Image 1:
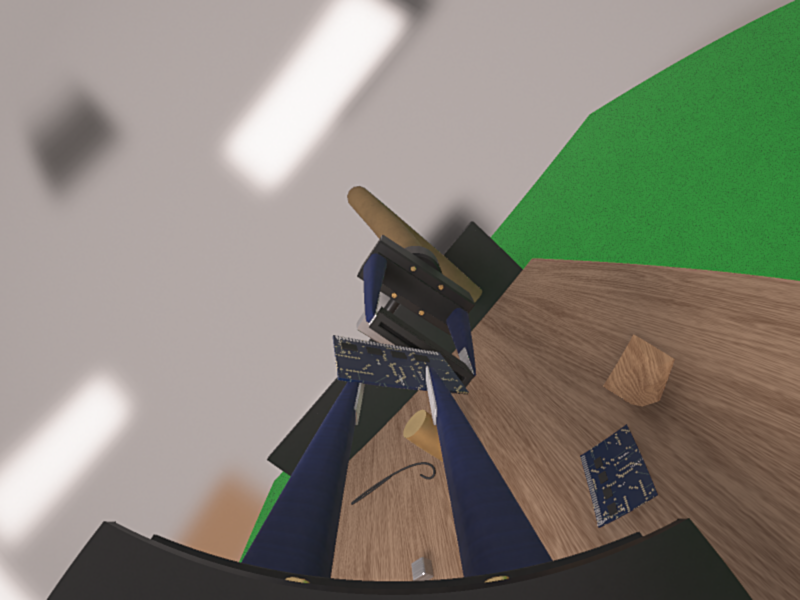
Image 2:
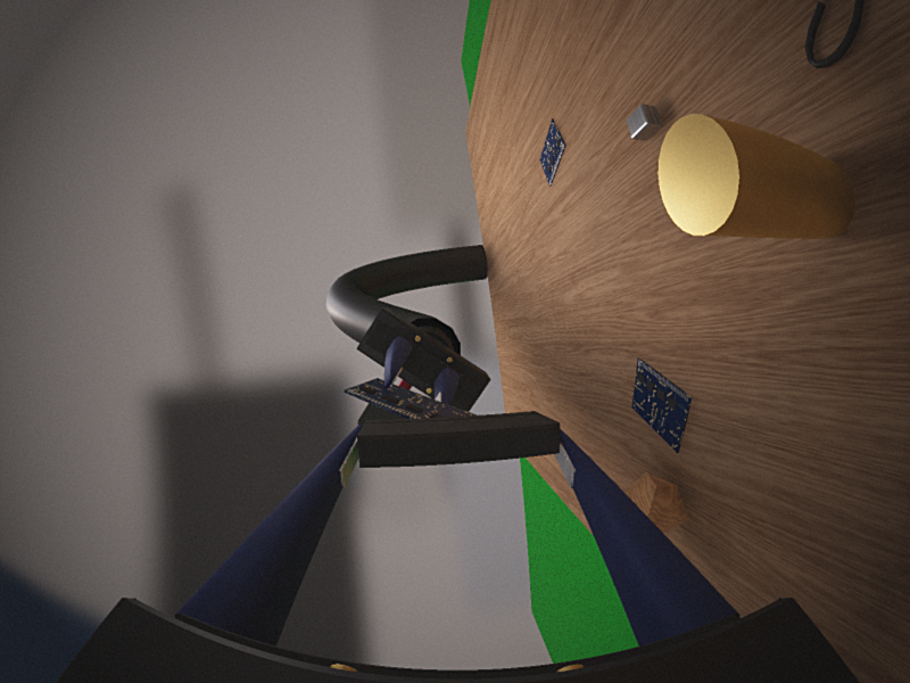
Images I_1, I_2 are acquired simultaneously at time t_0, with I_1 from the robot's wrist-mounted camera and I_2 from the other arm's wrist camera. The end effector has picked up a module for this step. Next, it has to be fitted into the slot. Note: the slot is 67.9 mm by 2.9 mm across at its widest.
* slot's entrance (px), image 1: [423, 353]
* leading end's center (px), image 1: [388, 345]
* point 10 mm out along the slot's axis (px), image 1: [424, 357]
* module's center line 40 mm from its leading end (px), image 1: [405, 382]
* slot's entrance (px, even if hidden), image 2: [453, 430]
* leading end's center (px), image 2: [400, 414]
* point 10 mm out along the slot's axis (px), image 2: [450, 425]
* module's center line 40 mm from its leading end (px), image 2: [423, 398]
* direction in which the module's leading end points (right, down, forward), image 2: [-0.19, 0.03, -0.98]
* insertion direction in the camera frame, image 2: [0.13, -0.04, -0.99]
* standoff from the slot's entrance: 18.5 mm
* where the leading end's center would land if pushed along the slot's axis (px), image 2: [400, 422]
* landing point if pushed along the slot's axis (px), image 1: [389, 338]
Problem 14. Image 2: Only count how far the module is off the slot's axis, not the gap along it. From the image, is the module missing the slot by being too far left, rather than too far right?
Yes
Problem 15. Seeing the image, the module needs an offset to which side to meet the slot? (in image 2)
The right
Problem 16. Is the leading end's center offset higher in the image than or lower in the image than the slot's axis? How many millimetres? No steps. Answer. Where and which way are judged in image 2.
higher, 4.0 mm
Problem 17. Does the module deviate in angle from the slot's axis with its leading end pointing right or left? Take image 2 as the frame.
left
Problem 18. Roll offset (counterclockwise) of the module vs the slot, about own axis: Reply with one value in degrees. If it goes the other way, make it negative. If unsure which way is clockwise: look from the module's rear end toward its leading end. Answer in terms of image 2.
20
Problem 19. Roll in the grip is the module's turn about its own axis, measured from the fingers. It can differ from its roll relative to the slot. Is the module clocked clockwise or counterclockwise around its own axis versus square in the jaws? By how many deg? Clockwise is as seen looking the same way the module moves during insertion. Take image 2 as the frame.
clockwise, 17°
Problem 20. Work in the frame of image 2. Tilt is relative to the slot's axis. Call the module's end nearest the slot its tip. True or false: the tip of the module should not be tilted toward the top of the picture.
False
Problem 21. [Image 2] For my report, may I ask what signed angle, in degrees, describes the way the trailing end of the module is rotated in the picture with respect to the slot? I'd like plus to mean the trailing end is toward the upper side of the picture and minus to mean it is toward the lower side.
+4°
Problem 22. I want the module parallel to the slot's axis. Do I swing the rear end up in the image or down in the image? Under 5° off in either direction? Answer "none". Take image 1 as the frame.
up
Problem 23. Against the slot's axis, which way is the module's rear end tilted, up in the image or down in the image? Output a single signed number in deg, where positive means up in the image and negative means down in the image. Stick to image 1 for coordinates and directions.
-14
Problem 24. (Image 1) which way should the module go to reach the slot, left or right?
right
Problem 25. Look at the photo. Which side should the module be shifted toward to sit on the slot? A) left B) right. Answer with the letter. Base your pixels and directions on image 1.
B
